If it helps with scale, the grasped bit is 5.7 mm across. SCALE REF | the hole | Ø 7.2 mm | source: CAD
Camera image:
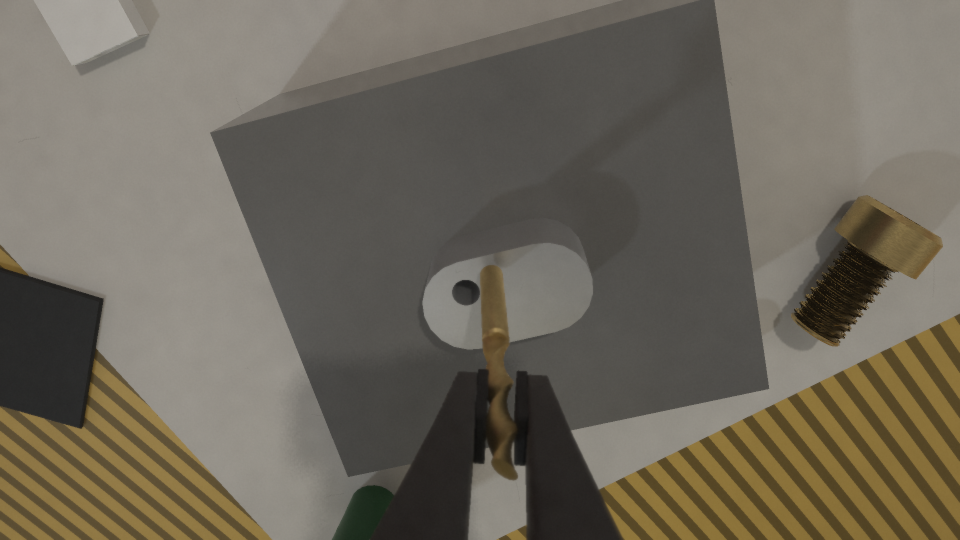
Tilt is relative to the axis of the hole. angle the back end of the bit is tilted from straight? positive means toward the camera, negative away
-3°
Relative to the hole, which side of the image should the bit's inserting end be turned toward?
Right
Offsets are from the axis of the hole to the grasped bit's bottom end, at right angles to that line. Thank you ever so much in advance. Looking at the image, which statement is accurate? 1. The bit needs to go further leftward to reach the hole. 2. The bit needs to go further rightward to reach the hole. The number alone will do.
1
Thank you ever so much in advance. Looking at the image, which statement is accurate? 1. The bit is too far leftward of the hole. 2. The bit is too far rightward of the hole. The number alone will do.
2
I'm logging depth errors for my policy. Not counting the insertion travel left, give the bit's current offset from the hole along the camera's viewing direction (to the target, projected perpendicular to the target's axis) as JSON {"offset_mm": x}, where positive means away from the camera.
{"offset_mm": -7}
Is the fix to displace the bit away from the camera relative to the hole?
Yes
